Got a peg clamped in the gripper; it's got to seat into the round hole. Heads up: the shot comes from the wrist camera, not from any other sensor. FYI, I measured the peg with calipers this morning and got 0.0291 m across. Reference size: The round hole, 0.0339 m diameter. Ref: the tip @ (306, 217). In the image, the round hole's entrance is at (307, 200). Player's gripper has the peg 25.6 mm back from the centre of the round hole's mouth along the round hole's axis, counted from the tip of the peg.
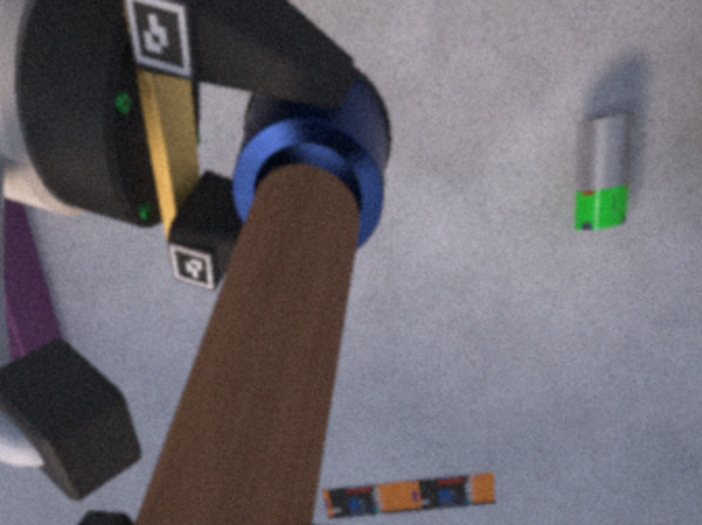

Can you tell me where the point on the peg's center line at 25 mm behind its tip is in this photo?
(292, 273)
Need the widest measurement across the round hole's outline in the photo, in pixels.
112
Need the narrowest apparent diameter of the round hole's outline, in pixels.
101
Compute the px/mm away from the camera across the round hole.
3.0
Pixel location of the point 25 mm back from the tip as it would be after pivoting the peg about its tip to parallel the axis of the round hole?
(296, 281)
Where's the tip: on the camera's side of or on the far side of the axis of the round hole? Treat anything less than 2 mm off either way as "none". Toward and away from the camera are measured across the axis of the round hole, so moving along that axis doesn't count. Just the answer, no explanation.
camera's side
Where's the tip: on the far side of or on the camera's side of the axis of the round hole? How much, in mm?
12 mm to the camera's side
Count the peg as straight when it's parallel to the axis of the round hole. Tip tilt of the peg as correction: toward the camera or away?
As correction, the tip should be tilted 4° toward the camera.
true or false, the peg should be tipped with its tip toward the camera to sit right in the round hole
true
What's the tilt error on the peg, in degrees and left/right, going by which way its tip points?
3° right
